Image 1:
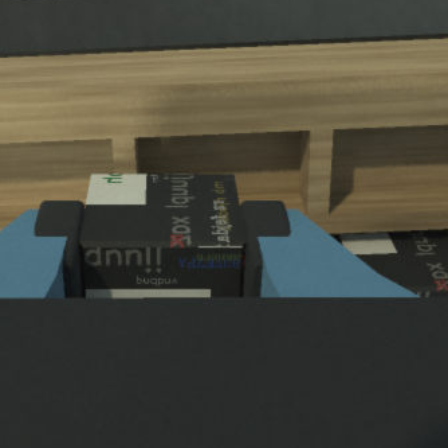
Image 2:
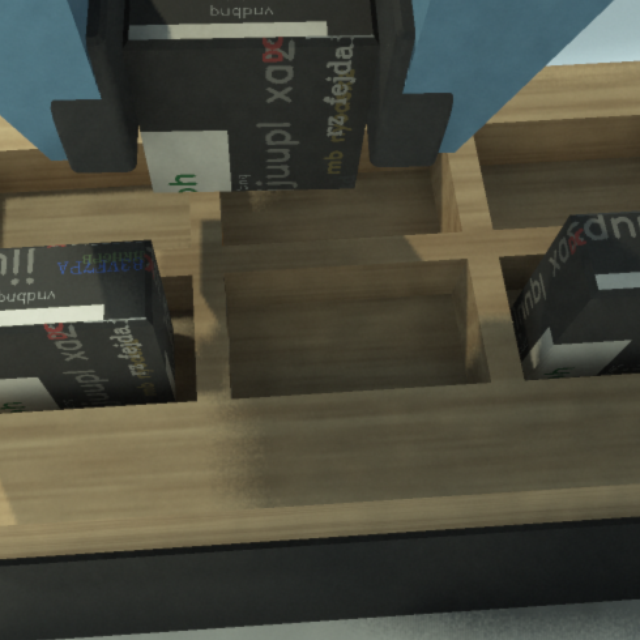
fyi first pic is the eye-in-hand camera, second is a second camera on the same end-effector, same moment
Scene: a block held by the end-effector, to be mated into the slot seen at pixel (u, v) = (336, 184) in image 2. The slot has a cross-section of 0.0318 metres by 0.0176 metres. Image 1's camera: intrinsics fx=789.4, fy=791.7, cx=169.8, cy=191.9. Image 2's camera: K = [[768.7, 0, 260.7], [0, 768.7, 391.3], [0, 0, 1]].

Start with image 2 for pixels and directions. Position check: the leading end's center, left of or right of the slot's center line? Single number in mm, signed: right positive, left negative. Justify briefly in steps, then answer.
Leading end at [253, 159], slot at [336, 184]
Gap along the axis ≈ 6.8 mm
Pushed straight in, it lands at [254, 191]
Its miss has a component of 81.2 px left
Scale that way ≈ 7.36 px/mm
Offset = 81.2 / 7.36 = 11.0 mm
=> -11.0
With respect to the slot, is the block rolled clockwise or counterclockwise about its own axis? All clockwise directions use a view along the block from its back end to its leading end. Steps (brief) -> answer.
Across its leading end, its midline runs from [161, 161] to [346, 157]
Matched to the slot, that would run from [161, 164] to [345, 153]
So it's rolled about 3° clockwise
=> clockwise
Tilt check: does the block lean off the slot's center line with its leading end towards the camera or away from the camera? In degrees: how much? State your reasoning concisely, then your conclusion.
If it were straight, the block would be seen about 39° from end-on
It's seen about 38° from end-on
Its back end leans 39 - 38 = 1° towards the camera, so its leading end points away from the camera
=> 1° away
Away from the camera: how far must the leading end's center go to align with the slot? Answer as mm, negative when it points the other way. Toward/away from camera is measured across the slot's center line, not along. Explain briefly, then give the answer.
Image 2: leading end at [253, 159], slot at [336, 184]
Image 1: leading end at [162, 199], slot at [222, 177]
Let g be the gap along the axis, d the offset away from image 2's camera, and s the offset to the right in image 2
s ≈ -11.0 mm
In image 2 it looks 1.8 mm out along the axis: 0.6 g + 0.79 d + 0.07 s = 1.8
In image 1 it looks 2.2 mm out along the axis: 0.44 g - 0.87 d + 0.23 s = 2.2
Solving: g = 6.9 mm, d = -2.0 mm
=> 2.0
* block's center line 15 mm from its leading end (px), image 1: [162, 243]
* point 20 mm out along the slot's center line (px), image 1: [231, 231]
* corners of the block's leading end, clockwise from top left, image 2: [162, 131], [343, 127], [348, 187], [160, 191]
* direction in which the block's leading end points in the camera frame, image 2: [0.01, 0.37, 0.93]
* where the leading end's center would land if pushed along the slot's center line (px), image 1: [162, 182]
